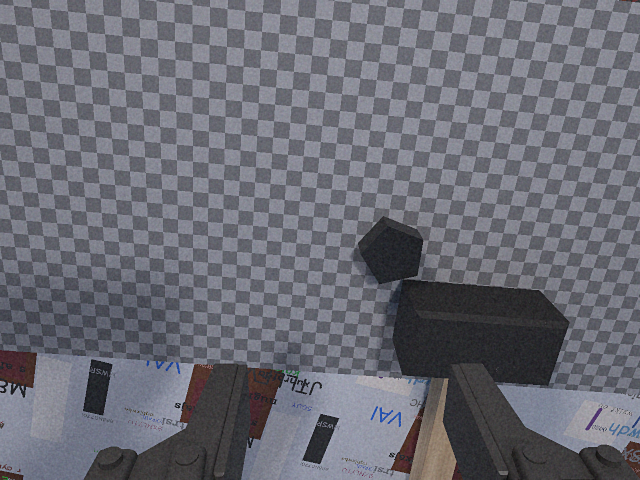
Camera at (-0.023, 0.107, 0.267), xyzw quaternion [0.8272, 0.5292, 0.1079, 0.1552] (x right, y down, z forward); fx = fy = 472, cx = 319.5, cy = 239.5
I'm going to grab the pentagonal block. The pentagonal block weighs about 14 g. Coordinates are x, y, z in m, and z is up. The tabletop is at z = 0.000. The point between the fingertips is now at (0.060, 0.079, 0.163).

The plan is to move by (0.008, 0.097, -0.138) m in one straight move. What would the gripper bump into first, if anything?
Nothing

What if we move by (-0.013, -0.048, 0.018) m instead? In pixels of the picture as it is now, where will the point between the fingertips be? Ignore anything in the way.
(152, 472)

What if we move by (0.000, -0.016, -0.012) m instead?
(297, 384)

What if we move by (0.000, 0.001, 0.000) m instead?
(352, 391)

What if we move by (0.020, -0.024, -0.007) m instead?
(299, 451)

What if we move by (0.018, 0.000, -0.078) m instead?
(352, 305)

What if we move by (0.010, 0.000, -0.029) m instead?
(354, 358)

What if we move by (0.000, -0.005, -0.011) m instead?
(330, 374)
